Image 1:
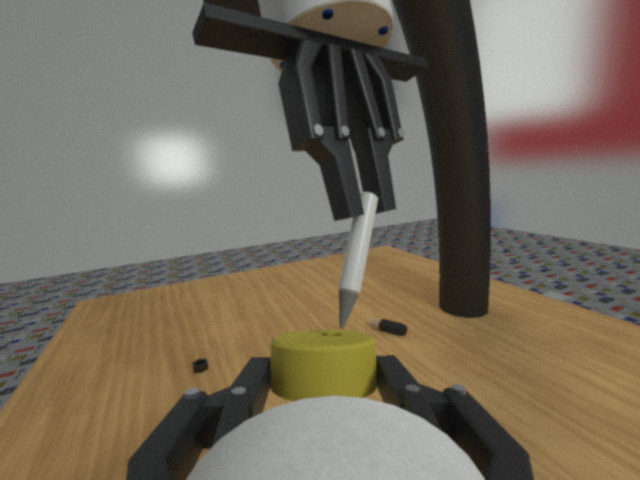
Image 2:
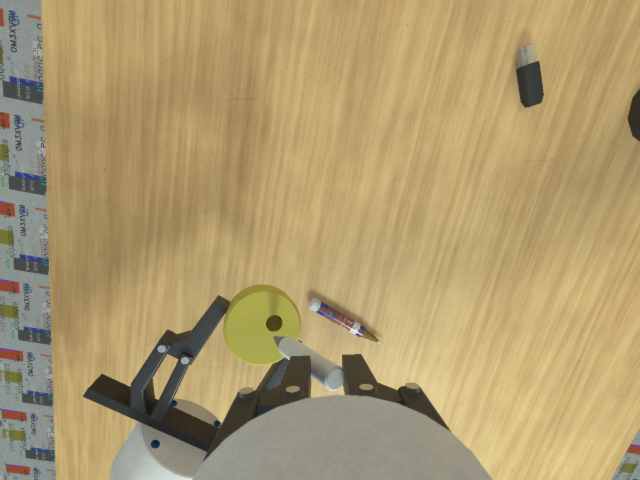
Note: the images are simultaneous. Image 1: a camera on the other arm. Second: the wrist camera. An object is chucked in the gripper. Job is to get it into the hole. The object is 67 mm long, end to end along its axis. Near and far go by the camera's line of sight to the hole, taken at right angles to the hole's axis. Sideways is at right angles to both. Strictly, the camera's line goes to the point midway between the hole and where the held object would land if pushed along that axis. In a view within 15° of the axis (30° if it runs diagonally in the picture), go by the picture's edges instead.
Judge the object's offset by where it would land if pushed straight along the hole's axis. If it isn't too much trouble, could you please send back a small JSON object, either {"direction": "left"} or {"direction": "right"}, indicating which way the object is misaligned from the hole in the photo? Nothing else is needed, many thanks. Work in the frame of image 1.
{"direction": "right"}
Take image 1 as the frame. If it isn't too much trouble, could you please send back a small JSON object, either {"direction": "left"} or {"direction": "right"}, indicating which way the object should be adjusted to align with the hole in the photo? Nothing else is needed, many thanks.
{"direction": "left"}
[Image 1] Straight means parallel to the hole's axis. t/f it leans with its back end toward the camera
false
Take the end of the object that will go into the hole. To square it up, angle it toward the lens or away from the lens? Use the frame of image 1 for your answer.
Away from the lens
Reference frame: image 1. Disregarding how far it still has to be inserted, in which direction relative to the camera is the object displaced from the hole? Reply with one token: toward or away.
toward
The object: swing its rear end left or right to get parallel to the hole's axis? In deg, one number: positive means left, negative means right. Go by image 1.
13
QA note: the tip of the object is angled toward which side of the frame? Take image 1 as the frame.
Left
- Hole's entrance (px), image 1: (331, 334)
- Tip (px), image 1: (341, 328)
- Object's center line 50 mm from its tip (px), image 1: (361, 226)
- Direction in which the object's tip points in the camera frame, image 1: [-0.22, 0.94, -0.28]
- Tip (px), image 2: (275, 337)
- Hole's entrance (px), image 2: (274, 323)
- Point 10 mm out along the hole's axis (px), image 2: (276, 327)
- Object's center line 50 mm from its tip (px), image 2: (316, 366)
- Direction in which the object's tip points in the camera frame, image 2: [-0.50, 0.00, 0.86]
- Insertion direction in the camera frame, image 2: [-0.24, -0.01, 0.97]
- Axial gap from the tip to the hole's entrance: 3.6 mm
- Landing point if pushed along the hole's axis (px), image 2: (274, 335)
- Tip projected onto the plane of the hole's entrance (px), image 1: (341, 336)
